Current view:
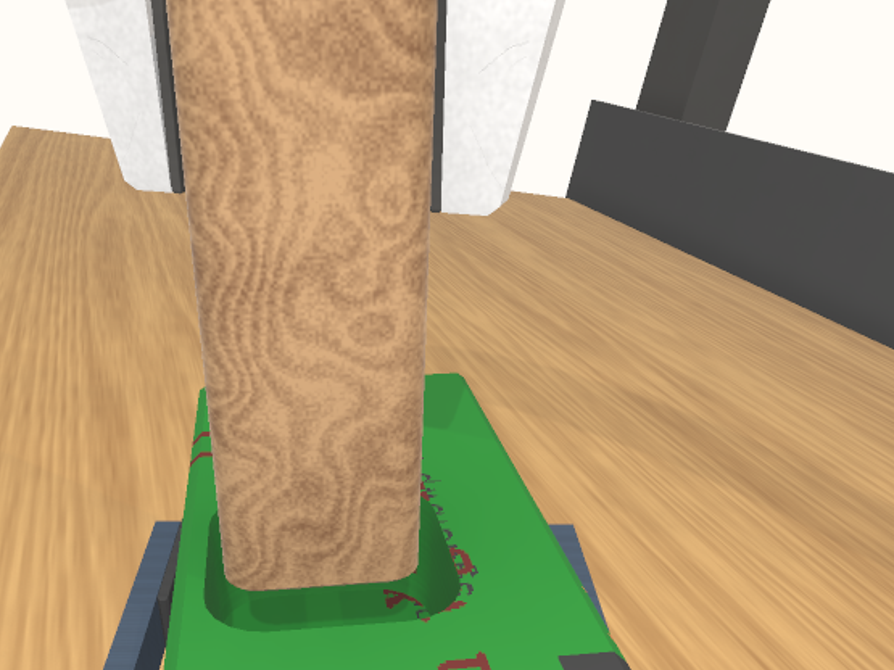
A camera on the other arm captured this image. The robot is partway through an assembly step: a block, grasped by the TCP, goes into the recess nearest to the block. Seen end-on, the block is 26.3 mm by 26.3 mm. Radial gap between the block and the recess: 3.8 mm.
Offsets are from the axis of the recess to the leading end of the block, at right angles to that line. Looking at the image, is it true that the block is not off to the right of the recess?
Yes
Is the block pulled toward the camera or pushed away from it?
pushed
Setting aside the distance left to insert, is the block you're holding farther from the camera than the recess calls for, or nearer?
Farther
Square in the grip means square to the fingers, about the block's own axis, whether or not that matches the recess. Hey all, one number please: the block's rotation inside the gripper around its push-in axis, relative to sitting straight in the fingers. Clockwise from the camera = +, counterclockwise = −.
-26.8°
